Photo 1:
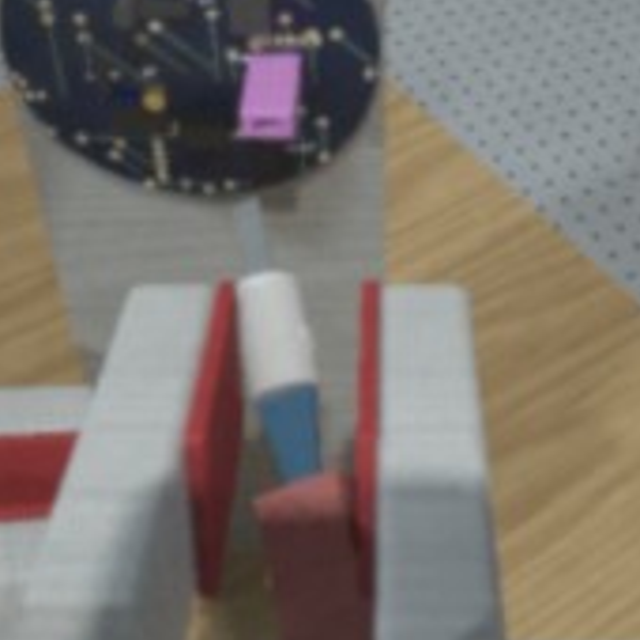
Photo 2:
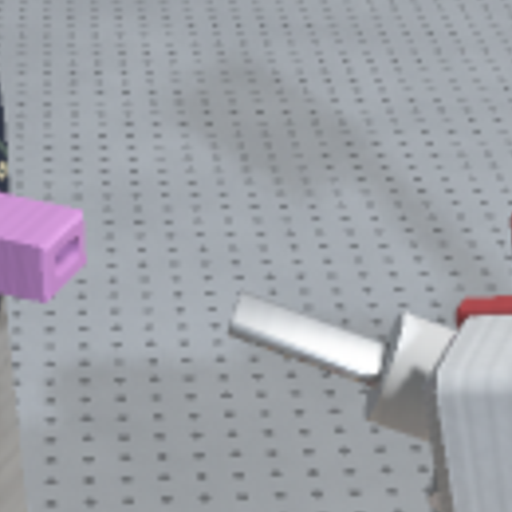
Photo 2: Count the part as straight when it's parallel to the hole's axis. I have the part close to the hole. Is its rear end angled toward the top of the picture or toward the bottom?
Bottom
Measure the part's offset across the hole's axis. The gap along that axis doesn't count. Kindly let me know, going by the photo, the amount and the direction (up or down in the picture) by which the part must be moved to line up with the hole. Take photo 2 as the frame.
Up, 1.5 mm
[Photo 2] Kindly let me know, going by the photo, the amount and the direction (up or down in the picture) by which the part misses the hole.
Down, 1.5 mm
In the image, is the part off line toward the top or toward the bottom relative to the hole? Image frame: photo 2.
Toward the bottom
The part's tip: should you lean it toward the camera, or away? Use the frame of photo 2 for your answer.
away
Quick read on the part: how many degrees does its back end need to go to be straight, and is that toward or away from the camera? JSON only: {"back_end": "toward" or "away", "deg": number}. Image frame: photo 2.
{"back_end": "toward", "deg": 21}
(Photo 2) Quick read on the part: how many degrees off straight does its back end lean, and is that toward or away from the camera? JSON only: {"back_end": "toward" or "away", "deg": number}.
{"back_end": "away", "deg": 21}
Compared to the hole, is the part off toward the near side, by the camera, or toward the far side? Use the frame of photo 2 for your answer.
Toward the near side, 1.2 mm.
